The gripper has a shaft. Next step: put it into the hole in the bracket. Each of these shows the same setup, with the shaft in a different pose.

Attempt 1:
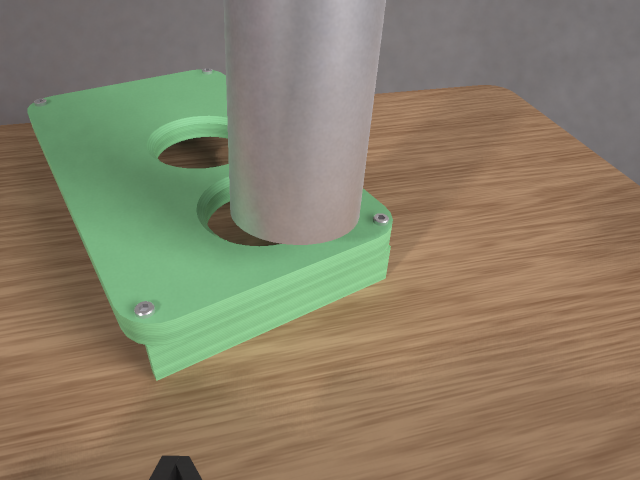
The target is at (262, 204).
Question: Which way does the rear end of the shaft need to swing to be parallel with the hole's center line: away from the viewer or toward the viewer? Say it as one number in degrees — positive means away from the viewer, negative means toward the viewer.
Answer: -7
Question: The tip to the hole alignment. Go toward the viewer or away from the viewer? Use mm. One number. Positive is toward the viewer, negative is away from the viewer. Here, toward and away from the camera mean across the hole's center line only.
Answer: -17.3
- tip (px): (295, 209)
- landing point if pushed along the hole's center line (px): (295, 242)
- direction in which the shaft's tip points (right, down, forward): [-0.07, 0.84, 0.54]

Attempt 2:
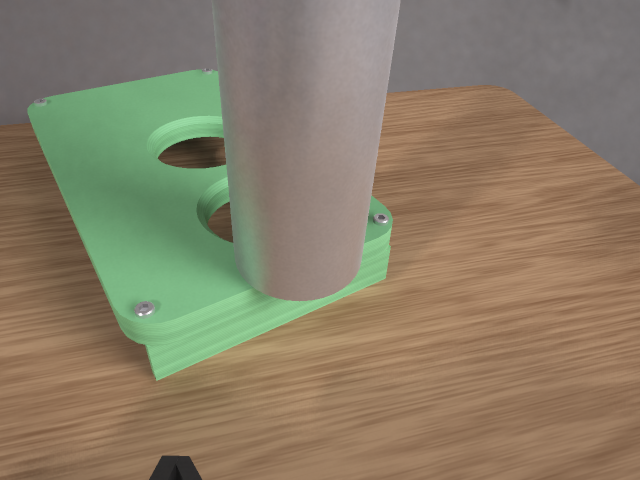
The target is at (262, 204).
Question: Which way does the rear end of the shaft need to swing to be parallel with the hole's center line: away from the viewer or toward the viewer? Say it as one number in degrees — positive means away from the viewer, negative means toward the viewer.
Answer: 4
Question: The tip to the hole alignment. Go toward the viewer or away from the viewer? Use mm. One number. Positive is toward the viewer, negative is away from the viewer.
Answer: -22.6
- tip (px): (298, 252)
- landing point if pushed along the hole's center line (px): (298, 256)
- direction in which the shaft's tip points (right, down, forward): [-0.05, 0.73, 0.68]

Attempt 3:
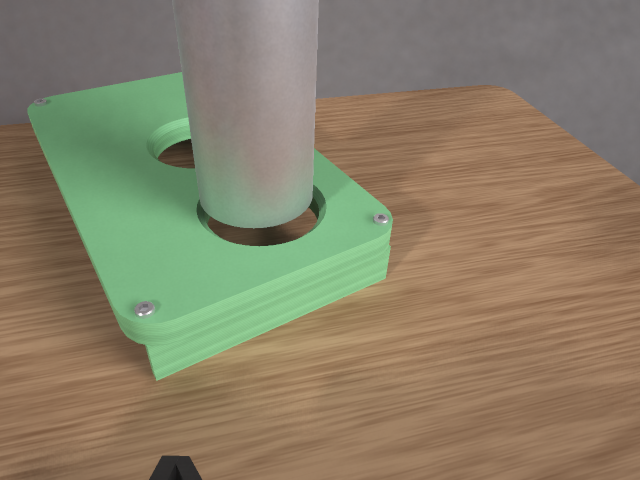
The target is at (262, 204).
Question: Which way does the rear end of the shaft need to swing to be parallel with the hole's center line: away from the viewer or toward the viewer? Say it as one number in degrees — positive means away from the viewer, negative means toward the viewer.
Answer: 0
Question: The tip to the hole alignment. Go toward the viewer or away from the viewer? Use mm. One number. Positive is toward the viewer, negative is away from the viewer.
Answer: 1.6
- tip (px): (256, 193)
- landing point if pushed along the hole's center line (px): (257, 201)
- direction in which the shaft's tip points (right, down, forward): [-0.04, 0.77, 0.63]

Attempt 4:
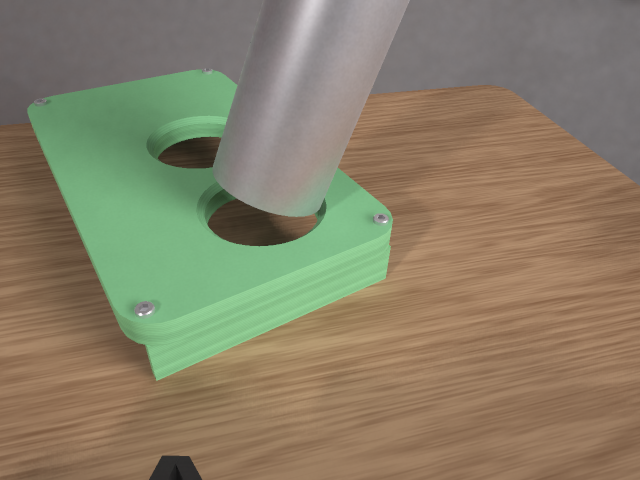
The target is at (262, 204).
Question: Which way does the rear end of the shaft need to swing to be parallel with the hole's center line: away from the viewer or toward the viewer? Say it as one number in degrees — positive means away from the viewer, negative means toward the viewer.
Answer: -7
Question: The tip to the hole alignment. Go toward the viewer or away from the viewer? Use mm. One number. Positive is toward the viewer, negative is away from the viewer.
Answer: 1.1
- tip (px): (268, 184)
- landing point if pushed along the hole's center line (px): (268, 202)
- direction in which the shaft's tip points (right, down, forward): [-0.36, 0.81, 0.47]

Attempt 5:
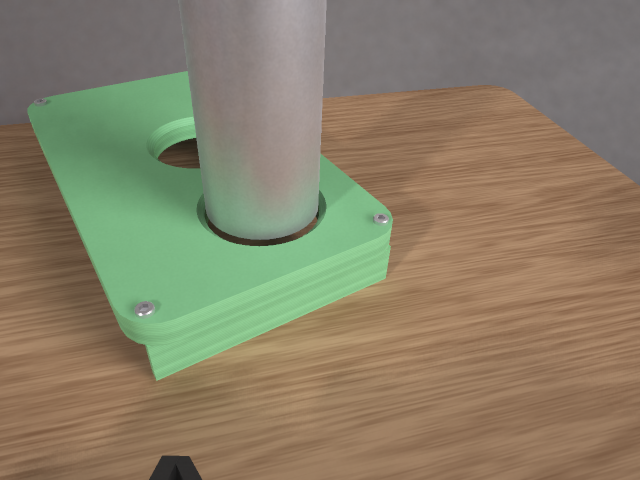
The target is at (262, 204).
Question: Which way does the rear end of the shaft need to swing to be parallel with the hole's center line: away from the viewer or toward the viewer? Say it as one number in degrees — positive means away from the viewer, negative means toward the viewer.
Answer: 0
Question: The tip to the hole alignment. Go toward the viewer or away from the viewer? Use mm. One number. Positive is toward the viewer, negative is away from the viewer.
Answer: 0.0
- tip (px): (262, 204)
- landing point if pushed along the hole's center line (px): (262, 204)
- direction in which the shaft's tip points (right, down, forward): [-0.04, 0.77, 0.63]

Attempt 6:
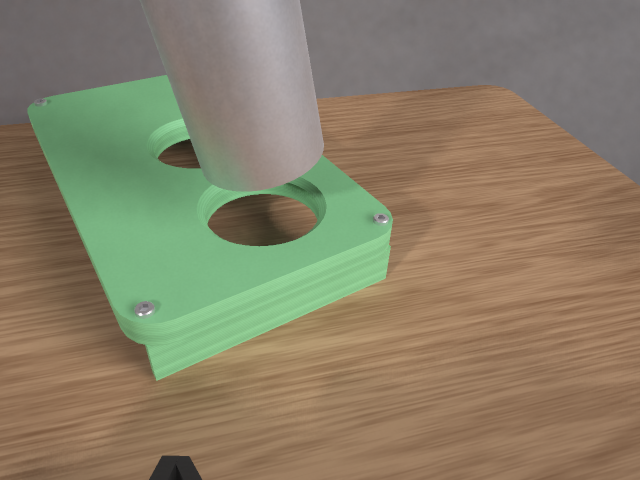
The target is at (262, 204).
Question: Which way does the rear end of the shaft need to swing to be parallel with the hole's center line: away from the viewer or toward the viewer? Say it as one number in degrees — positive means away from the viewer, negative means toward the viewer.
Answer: 1
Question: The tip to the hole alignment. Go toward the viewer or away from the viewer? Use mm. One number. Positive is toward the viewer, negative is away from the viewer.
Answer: -3.9
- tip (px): (262, 154)
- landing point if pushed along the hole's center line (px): (265, 212)
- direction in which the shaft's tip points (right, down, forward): [0.15, 0.74, 0.66]

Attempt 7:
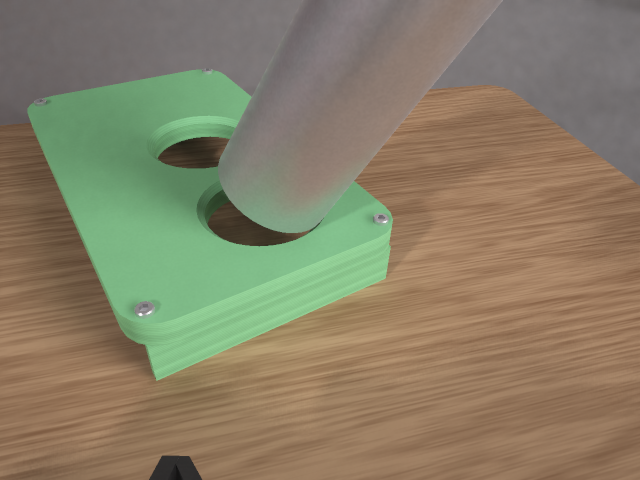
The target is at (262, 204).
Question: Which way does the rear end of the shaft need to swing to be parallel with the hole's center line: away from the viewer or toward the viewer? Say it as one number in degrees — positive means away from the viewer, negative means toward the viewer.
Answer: 14
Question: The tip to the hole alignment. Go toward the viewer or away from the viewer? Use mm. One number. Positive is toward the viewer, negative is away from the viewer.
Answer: -3.4
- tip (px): (274, 184)
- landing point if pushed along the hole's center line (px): (275, 211)
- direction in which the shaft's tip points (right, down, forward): [-0.48, 0.55, 0.68]

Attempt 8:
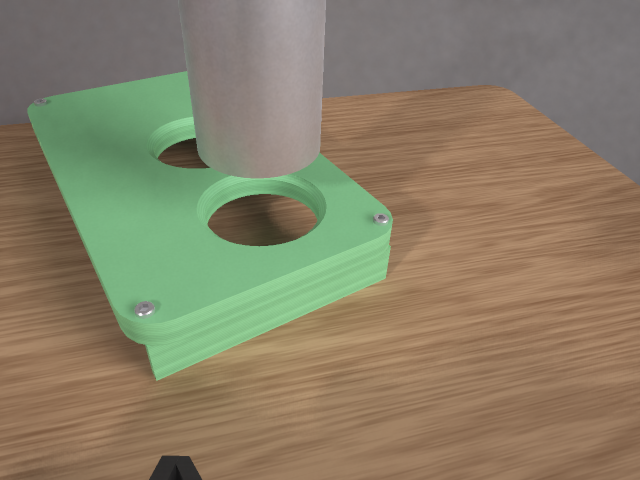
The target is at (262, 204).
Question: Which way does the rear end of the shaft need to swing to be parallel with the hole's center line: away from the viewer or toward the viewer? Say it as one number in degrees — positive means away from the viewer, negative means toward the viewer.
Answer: 0
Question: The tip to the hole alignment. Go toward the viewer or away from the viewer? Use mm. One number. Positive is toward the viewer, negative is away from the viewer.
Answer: 0.0
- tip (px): (259, 145)
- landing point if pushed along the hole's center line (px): (262, 204)
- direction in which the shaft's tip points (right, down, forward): [-0.04, 0.77, 0.63]
